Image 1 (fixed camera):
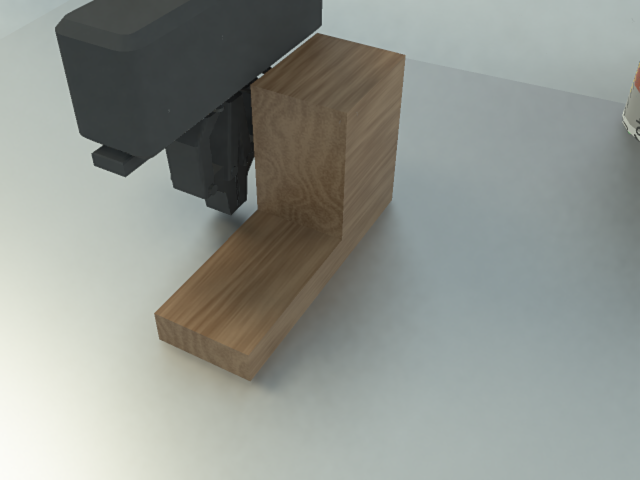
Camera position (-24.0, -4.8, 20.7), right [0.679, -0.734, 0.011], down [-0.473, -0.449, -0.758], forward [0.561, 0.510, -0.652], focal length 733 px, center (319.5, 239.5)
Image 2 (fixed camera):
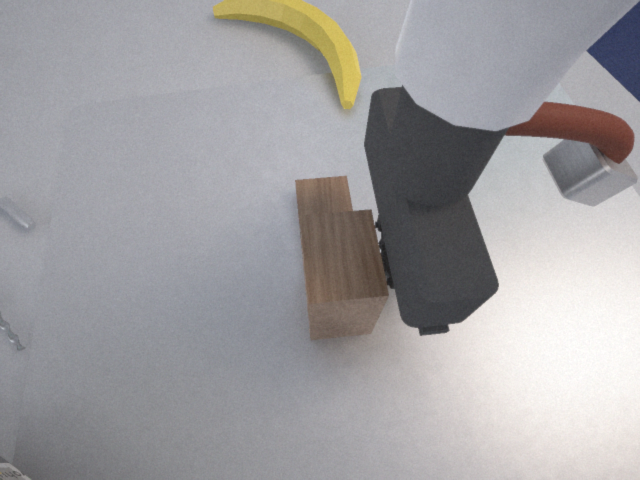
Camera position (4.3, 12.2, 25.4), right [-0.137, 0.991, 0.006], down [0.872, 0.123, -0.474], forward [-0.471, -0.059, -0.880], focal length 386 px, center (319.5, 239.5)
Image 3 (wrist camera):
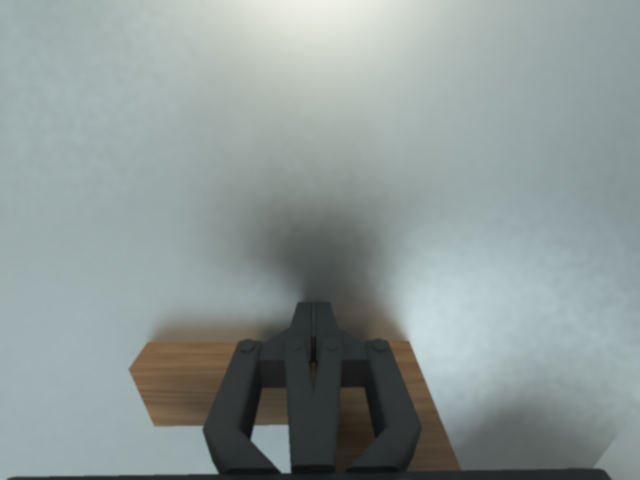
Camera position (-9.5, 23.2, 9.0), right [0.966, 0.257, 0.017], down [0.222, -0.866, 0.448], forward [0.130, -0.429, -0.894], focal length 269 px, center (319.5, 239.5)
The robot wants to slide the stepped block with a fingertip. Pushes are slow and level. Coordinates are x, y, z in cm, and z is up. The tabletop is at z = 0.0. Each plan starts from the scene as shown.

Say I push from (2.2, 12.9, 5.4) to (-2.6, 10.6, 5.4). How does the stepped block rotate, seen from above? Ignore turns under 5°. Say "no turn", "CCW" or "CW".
CW

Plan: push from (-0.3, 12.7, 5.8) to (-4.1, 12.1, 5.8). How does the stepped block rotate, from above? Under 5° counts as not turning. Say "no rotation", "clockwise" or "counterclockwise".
no rotation

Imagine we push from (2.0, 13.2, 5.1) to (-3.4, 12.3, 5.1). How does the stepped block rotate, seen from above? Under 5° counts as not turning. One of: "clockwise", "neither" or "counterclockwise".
neither

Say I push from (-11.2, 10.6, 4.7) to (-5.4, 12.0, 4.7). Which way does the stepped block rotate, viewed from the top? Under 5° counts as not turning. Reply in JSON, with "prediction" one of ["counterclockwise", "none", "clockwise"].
{"prediction": "none"}

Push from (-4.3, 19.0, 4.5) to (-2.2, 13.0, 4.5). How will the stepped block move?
It slides, and turns clockwise by about 20° (seen from above).
